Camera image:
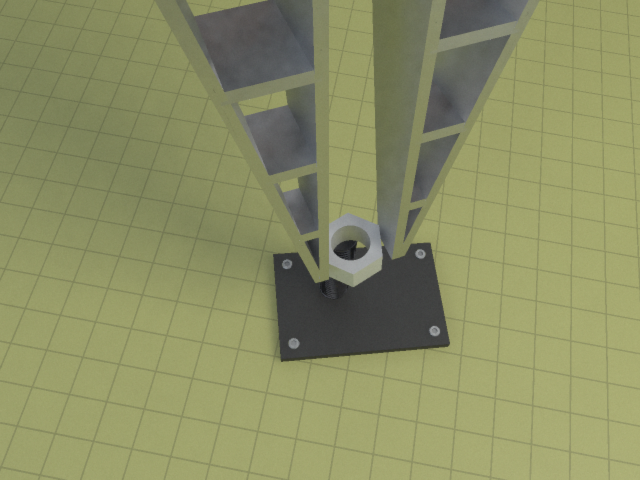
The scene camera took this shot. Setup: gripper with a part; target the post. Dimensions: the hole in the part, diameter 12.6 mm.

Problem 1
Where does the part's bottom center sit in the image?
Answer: [350, 256]

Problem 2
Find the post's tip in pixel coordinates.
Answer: [340, 235]

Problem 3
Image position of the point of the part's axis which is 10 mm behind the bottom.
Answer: [350, 242]

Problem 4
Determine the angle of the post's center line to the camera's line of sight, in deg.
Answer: 26

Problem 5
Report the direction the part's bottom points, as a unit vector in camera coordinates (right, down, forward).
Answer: [0.04, 0.47, 0.88]

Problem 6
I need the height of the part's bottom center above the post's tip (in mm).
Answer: 1

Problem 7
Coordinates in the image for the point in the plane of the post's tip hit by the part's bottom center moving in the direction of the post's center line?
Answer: [350, 258]

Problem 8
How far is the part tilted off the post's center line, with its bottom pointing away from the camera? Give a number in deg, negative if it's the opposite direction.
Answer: -1

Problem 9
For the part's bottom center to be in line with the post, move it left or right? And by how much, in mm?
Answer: 4 mm left

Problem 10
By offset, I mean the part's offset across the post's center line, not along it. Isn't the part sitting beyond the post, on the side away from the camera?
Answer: No

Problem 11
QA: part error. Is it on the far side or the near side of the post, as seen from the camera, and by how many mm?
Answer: Near side, 8 mm

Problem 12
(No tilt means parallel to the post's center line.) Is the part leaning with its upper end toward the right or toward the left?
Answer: Its upper end is leaning toward the left.

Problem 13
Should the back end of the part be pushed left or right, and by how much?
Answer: Right, 5°
